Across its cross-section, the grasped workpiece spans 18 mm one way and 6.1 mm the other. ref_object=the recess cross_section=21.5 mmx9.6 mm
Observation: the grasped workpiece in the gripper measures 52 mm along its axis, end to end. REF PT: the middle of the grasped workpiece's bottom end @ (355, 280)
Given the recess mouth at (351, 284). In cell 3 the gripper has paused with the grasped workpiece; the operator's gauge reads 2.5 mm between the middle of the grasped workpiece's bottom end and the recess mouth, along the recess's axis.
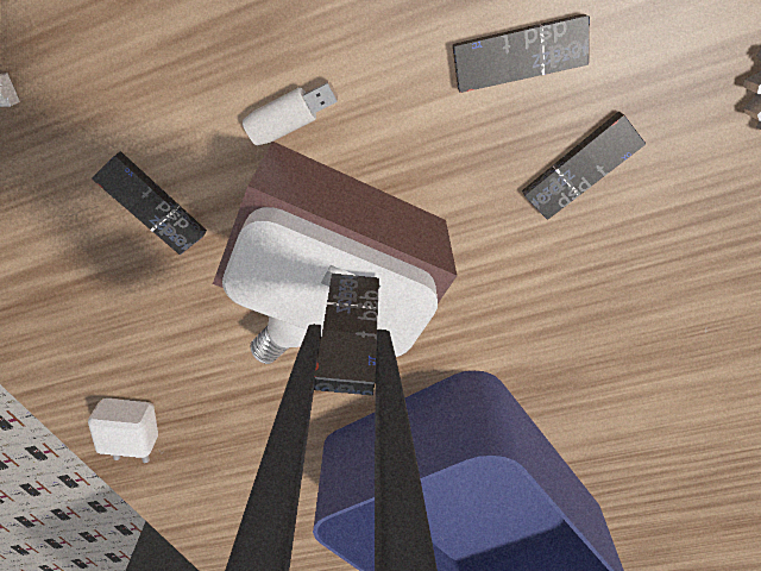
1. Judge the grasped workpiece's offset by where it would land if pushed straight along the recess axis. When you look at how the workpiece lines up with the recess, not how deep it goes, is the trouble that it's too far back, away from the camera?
No
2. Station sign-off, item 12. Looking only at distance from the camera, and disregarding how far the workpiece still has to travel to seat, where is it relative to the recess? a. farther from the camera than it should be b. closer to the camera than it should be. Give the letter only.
b
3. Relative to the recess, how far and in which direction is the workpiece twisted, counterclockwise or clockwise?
It's twisted 20° counterclockwise.
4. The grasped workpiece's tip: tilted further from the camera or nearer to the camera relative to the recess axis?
Nearer
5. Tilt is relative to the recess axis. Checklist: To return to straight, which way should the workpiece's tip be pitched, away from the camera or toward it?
The tip should be pitched 4° away from the camera.
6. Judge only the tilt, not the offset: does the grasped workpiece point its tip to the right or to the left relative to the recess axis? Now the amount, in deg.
0 degrees
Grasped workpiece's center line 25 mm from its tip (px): (350, 325)
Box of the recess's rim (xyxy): [320, 264, 381, 303]
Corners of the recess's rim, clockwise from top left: (330, 264), (381, 285), (370, 303), (320, 283)
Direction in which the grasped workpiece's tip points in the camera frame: [0.02, -0.62, 0.78]
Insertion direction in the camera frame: [0.01, -0.57, 0.82]
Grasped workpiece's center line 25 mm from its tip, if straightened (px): (351, 322)
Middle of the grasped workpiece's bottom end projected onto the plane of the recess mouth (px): (355, 277)
